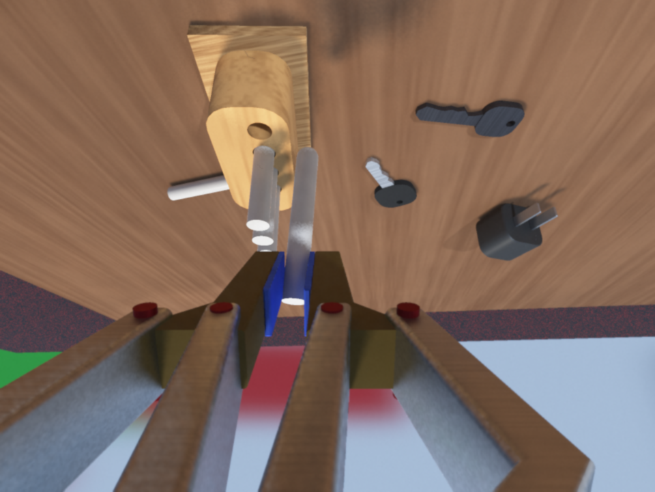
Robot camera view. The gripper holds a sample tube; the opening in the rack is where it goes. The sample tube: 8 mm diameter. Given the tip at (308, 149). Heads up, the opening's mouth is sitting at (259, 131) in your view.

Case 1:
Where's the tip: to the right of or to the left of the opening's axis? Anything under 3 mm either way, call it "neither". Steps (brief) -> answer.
Tip at (308, 149), opening at (259, 131)
Gap along the axis ≈ 3.3 mm
Pushed straight in, it lands at (308, 141)
Its miss has a component of 49.4 px right
Scale that way ≈ 2.73 px/mm
Offset = 49.4 / 2.73 = 18.1 mm
=> right
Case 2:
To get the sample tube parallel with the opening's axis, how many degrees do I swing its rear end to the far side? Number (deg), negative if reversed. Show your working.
Tip at (308, 149)
50 mm back along its center line: (296, 277)
If it were straight, that would be at (305, 274)
The difference has a component of 3.9 px to the far side
At about 1.14 px/mm, that's 3.9 / 1.14 = 3.4 mm
Its rear end leans asin(3.4 / 50) = 4° that way, so its tip points to the near side
=> -4
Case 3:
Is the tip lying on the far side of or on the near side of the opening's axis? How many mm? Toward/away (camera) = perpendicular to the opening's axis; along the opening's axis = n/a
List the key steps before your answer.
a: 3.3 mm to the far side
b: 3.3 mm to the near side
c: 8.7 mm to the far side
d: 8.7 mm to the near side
Tip at (308, 149), opening at (259, 131)
Gap along the axis ≈ 3.3 mm
Pushed straight in, it lands at (308, 141)
Its miss has a component of 6.0 px to the far side
Scale that way ≈ 1.82 px/mm
Offset = 6.0 / 1.82 = 3.3 mm
=> a
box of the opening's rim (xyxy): [247, 122, 272, 139]
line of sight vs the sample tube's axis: 55°
